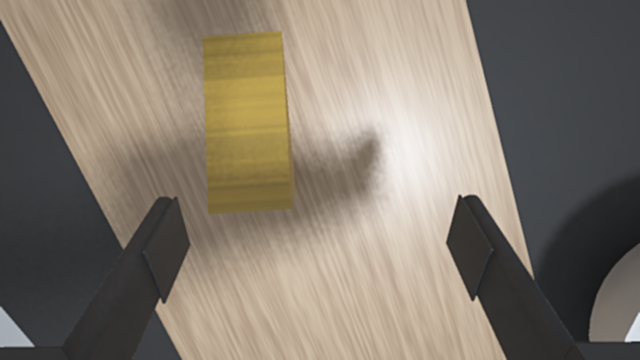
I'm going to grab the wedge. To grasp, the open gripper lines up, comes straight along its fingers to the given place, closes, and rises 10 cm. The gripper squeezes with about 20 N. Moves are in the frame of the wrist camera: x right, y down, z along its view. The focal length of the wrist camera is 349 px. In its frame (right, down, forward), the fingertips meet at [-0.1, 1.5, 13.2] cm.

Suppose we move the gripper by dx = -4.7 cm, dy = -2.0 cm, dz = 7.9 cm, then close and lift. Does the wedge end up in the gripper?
Yes

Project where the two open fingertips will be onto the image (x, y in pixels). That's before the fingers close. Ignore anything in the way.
[157, 173] and [324, 172]

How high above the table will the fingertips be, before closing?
0.8 cm
